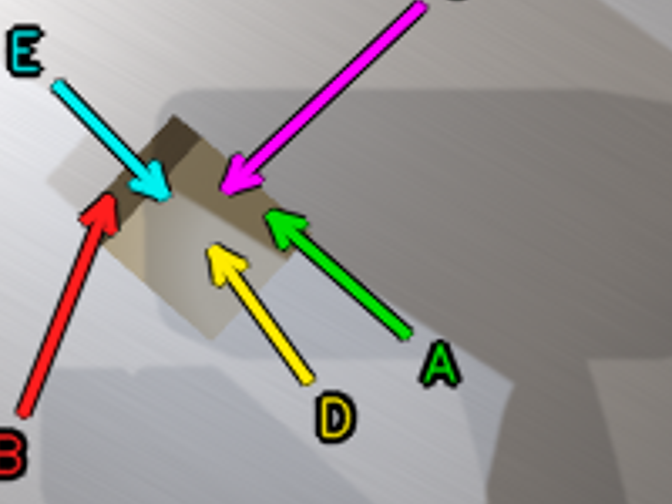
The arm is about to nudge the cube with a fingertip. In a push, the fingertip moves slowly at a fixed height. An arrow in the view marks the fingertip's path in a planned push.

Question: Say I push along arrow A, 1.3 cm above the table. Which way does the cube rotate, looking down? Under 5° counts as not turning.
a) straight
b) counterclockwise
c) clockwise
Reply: b
